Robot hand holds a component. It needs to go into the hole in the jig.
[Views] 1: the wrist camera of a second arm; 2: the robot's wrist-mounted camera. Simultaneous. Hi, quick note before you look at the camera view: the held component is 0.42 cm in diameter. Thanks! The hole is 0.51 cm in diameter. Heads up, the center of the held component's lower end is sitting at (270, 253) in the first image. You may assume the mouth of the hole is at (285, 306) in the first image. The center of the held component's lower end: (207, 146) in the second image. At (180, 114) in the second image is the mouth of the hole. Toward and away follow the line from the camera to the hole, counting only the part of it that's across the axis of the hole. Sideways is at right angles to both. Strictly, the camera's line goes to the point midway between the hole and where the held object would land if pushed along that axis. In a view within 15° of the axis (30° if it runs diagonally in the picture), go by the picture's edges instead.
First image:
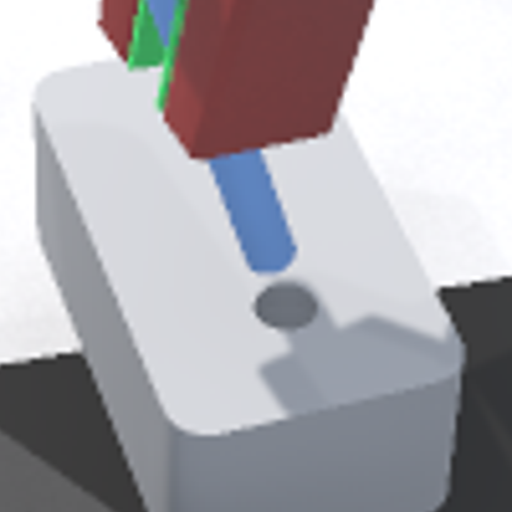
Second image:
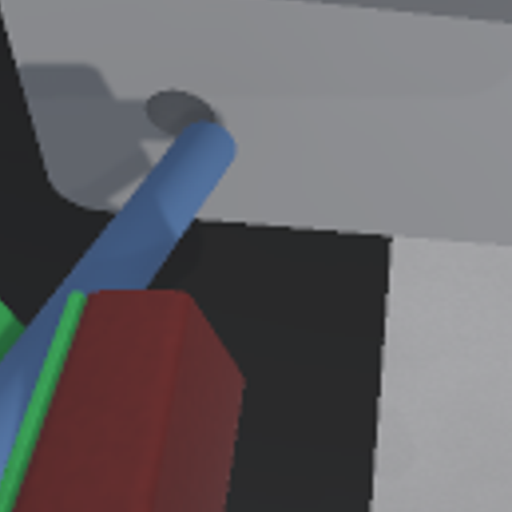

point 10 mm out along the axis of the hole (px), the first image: (290, 219)
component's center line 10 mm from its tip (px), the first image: (242, 178)
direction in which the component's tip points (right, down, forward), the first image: [0.25, 0.57, 0.78]
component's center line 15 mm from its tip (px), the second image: (122, 262)
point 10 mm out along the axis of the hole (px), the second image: (135, 213)
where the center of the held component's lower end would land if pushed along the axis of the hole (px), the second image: (220, 115)
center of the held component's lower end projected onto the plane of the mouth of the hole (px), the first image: (269, 281)
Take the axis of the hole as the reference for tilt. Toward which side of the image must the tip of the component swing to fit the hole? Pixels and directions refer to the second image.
Left
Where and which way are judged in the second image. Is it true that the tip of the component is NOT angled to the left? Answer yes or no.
yes
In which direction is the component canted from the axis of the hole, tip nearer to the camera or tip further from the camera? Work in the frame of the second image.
further
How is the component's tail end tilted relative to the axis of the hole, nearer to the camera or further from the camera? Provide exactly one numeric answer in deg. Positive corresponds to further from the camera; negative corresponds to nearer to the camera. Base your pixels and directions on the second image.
-14
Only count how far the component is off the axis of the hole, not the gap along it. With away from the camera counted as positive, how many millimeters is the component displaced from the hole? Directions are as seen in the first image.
2.6 mm
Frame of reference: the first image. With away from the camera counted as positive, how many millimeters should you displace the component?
-2.6 mm
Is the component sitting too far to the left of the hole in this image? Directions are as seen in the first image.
Yes
